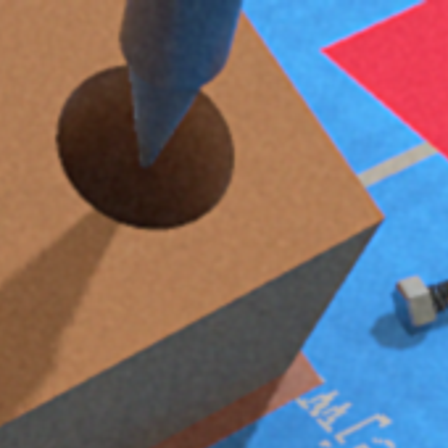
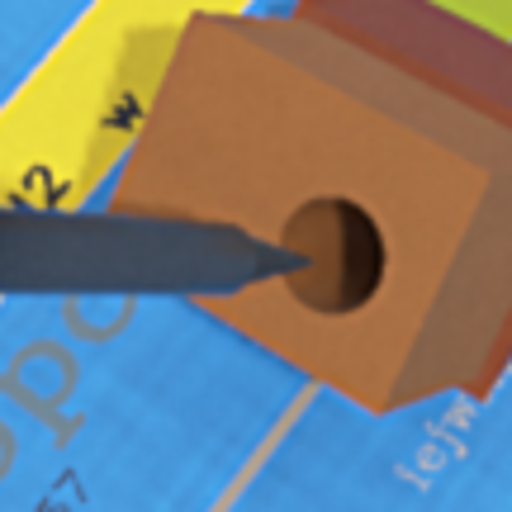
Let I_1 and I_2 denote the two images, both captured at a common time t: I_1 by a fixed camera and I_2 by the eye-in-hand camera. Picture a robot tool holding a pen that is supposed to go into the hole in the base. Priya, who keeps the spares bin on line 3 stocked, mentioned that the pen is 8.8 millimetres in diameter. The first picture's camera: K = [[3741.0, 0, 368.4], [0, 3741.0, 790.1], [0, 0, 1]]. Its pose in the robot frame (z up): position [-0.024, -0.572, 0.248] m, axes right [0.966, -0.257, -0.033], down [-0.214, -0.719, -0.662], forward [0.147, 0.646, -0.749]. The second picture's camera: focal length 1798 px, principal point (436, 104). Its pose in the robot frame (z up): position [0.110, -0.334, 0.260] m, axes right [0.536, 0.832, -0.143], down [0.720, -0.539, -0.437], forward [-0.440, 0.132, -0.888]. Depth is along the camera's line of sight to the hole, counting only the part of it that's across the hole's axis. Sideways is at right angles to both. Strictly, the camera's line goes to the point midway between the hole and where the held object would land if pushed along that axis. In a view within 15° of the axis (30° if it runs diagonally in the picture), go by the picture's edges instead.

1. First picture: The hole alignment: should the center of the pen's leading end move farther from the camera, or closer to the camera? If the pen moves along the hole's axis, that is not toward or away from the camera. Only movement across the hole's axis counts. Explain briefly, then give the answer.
The first picture: leading end at (145, 163), hole at (145, 146)
The second picture: leading end at (311, 262), hole at (331, 255)
Let g be the gap along the axis, d the offset away from the first picture's camera, and s the offset to the right in the first picture
s ≈ 0.6 mm
In the first picture it looks -1.2 mm out along the axis: 0.5 g + 0.87 d = -1.2
In the second picture it looks 2.7 mm out along the axis: 0.45 g - 0.89 d + 0.07 s = 2.7
Solving: g = 1.5 mm, d = -2.2 mm
So: farther
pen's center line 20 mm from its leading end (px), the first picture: (174, 44)
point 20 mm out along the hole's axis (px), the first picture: (201, 31)
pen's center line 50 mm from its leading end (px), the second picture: (68, 252)
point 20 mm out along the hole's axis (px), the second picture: (255, 269)
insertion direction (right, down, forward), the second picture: [0.39, 0.00, 0.92]
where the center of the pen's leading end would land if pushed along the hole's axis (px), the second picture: (316, 261)
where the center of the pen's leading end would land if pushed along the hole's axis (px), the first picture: (142, 170)
